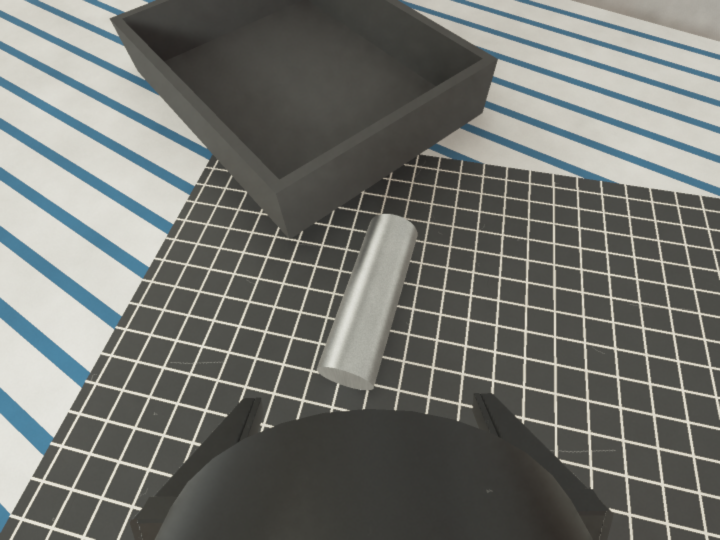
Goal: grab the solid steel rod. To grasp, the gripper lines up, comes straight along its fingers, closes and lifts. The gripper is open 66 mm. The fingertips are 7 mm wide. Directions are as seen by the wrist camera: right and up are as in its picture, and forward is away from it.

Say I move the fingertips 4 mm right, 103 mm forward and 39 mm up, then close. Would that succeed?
No.

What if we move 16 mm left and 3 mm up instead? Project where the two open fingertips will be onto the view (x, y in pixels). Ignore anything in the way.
(213, 396) and (422, 392)

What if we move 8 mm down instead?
(262, 430) and (472, 426)

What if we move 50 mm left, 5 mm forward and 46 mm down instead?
(115, 539) and (316, 535)

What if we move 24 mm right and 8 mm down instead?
(339, 430) and (549, 426)

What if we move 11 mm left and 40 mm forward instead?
(258, 373) and (417, 369)
